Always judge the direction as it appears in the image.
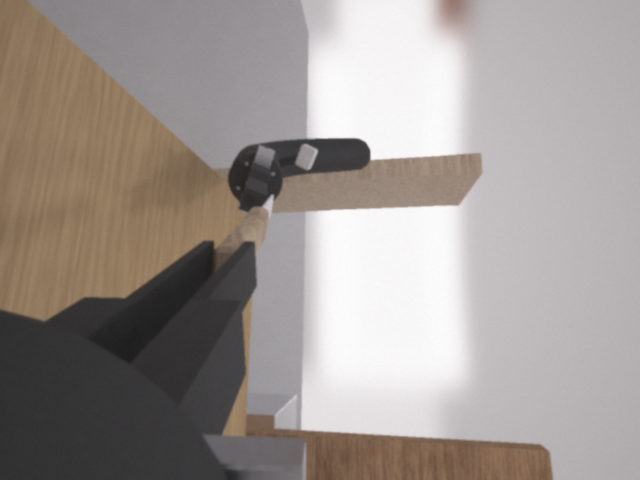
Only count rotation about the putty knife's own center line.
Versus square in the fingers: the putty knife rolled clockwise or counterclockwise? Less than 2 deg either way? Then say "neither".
clockwise
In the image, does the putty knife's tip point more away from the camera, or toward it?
away
